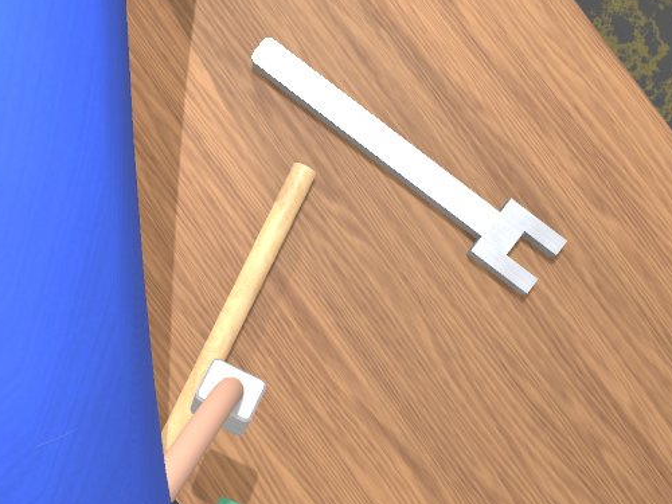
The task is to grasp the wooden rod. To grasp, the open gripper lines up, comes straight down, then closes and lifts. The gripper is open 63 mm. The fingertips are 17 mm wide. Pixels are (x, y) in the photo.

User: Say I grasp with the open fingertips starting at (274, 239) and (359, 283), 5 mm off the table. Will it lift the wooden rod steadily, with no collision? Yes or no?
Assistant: No
